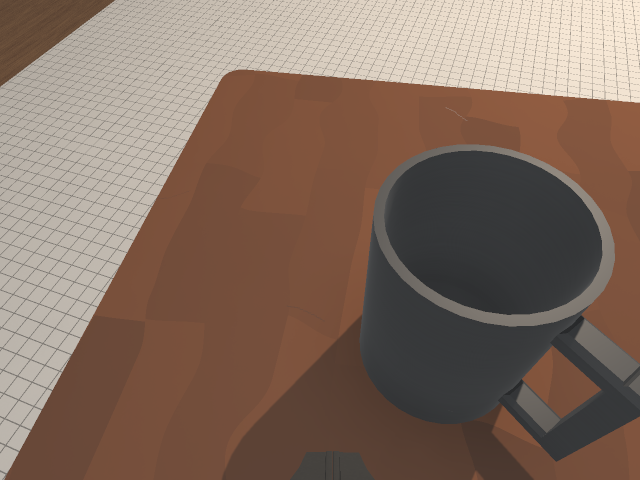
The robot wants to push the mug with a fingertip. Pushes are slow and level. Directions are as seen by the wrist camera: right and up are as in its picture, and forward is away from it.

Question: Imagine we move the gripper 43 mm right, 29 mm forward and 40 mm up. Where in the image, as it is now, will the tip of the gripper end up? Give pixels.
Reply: (448, 322)

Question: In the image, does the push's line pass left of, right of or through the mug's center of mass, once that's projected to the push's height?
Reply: Through it

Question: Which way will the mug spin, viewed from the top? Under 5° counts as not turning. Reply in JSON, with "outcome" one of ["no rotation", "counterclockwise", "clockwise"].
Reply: {"outcome": "no rotation"}

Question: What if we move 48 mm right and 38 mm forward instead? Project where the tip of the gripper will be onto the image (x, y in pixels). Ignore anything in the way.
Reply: (454, 421)

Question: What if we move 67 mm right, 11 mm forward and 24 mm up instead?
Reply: (538, 380)

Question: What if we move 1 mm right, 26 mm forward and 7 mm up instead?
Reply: (333, 414)
